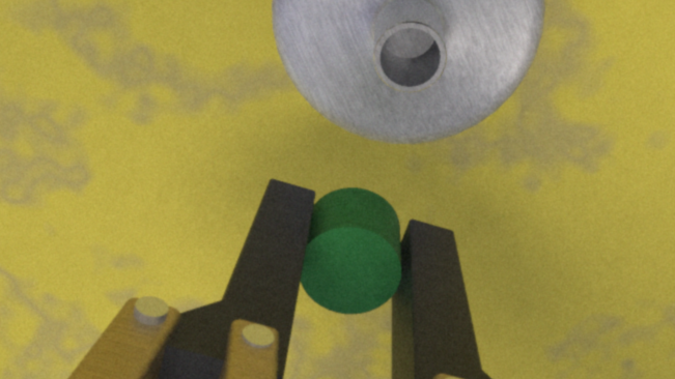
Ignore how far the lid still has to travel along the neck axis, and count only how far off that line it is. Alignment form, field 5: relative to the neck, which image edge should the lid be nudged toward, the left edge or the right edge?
Right edge
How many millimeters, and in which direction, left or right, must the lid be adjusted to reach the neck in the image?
11 mm, right
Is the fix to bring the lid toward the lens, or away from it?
Toward the lens, 34 mm.
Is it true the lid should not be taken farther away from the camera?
Yes
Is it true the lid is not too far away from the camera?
No
